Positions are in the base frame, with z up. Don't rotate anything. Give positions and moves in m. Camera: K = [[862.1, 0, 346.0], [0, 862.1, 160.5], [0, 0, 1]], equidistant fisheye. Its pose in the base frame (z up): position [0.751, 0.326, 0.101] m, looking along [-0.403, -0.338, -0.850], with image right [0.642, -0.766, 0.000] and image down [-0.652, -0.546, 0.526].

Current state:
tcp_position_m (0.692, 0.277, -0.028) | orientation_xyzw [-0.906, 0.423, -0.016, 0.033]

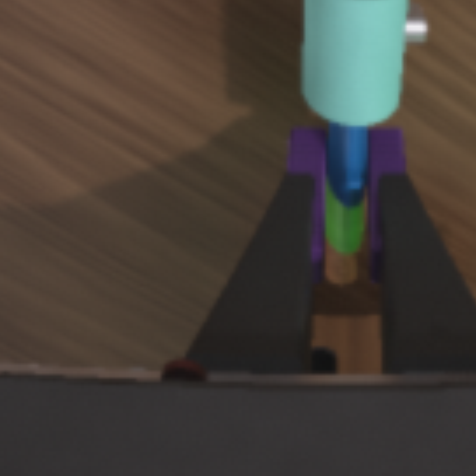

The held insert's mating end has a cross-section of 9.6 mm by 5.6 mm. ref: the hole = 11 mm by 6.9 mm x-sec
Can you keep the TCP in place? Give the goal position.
(0.692, 0.277, -0.028)

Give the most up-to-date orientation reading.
[-0.906, 0.423, -0.016, 0.033]
